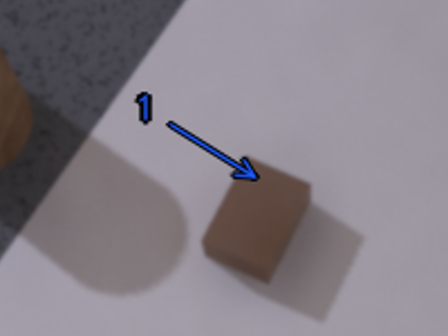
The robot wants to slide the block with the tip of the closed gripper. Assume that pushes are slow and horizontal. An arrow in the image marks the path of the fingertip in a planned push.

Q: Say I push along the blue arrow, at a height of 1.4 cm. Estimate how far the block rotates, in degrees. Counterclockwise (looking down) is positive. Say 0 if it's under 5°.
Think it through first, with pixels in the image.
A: The push goes from (170, 124) to (254, 176).
In the image, it goes mostly right.
The center of mass is at (257, 220). Projected to the push's height, it's at (256, 215).
The push's line passes above the center of mass.
Pushing right, above the center of mass, turns it clockwise.
Answer: -20
